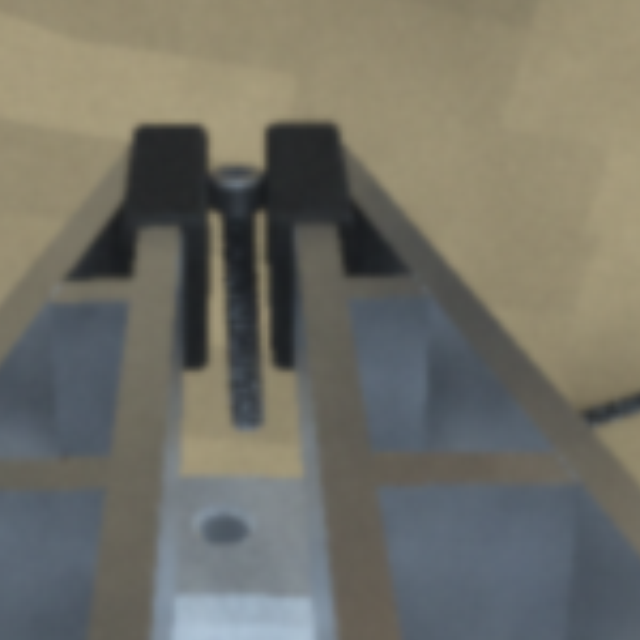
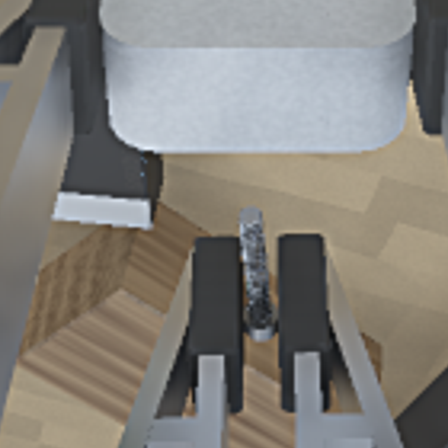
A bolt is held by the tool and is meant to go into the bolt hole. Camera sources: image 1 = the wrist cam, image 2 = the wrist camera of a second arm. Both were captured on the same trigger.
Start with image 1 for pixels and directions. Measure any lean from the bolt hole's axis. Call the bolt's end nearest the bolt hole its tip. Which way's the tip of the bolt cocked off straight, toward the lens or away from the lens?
Toward
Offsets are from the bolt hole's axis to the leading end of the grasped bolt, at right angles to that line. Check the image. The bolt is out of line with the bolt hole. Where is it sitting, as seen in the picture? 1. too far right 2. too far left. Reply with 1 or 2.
1
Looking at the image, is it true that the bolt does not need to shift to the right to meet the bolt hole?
Yes
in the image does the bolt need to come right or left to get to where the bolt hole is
left
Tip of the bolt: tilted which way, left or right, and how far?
3.7° to the right
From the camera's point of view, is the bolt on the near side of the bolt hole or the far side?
The near side.
